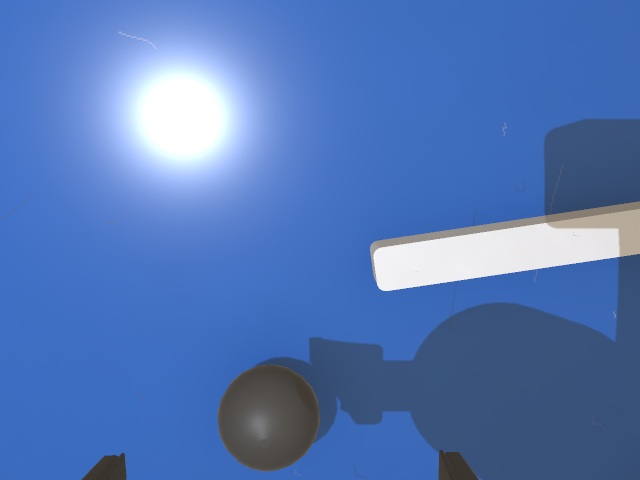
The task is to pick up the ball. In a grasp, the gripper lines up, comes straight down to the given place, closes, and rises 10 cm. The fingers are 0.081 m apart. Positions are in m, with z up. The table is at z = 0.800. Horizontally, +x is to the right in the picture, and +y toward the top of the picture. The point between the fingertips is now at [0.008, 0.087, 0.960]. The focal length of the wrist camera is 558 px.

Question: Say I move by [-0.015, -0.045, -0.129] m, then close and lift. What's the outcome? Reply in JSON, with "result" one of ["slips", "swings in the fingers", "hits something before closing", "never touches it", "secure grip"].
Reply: {"result": "secure grip"}
